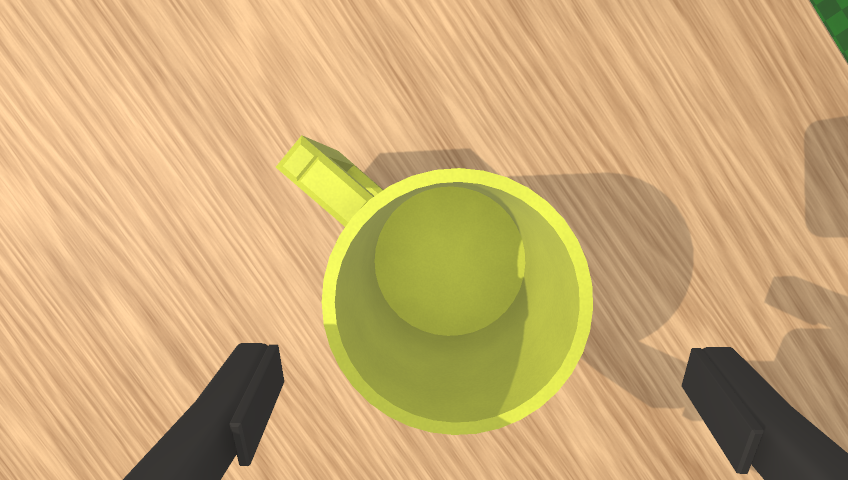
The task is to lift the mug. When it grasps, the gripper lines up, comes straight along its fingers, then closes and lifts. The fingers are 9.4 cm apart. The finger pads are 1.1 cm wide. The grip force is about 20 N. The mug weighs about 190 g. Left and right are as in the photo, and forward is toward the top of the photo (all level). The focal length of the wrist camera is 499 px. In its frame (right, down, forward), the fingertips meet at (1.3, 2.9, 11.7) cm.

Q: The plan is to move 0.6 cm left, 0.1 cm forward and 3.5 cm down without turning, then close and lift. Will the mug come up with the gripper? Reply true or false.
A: true

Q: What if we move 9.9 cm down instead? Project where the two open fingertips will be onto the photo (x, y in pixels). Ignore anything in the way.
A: (353, 285) and (571, 286)

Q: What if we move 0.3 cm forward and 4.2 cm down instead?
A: (322, 310) and (620, 311)
